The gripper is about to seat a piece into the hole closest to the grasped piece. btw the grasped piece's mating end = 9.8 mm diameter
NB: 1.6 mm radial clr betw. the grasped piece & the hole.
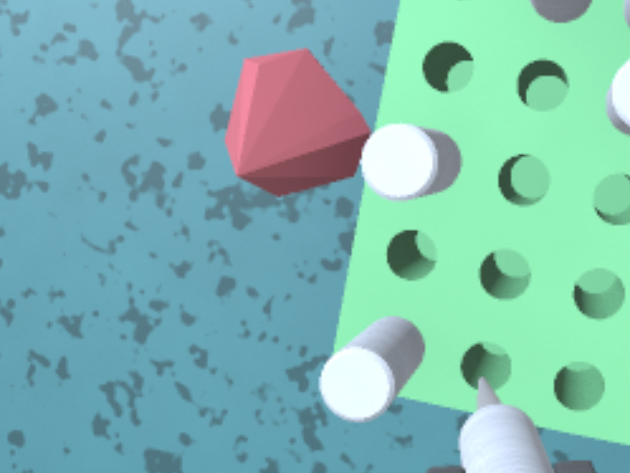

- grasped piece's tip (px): [482, 380]
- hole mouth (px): [486, 366]
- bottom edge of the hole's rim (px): [486, 391]
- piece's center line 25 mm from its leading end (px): [489, 406]
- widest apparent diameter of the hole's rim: 51 px
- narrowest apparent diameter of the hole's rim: 49 px
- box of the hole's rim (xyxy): [460, 342, 511, 391]
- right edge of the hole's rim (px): [511, 367]
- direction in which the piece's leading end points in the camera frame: [-0.03, -0.10, 0.99]

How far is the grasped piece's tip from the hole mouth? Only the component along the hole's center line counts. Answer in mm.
Hard to tell when looking along the axis: probably 0 to 24 mm. A side view would help.
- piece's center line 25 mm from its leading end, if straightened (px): [473, 402]
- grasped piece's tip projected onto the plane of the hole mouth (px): [483, 378]

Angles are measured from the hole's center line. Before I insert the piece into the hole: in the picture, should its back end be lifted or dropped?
Lifted

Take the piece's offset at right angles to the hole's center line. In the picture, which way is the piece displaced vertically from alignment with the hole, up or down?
Down

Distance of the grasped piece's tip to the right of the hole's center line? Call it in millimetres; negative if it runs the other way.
-0.7

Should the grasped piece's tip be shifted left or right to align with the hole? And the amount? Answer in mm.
0.7 mm right

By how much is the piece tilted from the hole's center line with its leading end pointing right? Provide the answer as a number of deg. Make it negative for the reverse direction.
-9

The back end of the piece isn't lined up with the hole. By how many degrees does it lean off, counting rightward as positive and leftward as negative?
+9°
